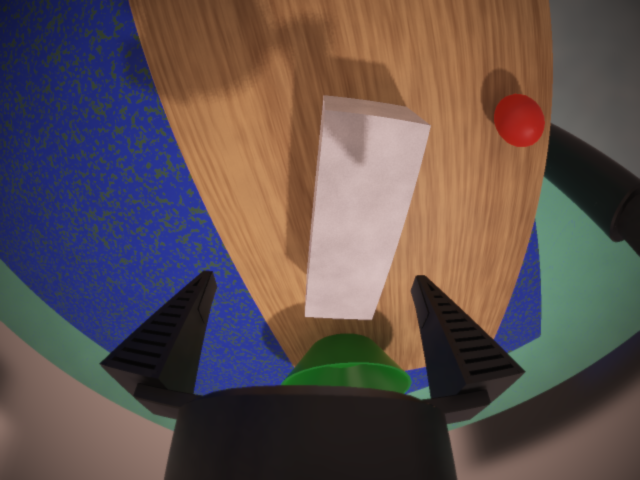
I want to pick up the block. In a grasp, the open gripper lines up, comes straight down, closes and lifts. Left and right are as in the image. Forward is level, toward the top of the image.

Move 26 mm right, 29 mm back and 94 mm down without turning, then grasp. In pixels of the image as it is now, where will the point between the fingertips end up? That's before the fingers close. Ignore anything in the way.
(351, 219)

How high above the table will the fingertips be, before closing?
20 mm

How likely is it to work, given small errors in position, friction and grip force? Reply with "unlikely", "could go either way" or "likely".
likely

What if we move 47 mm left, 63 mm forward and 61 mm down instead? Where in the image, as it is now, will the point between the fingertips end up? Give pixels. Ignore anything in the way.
(226, 111)

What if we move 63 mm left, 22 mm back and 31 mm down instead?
(210, 269)
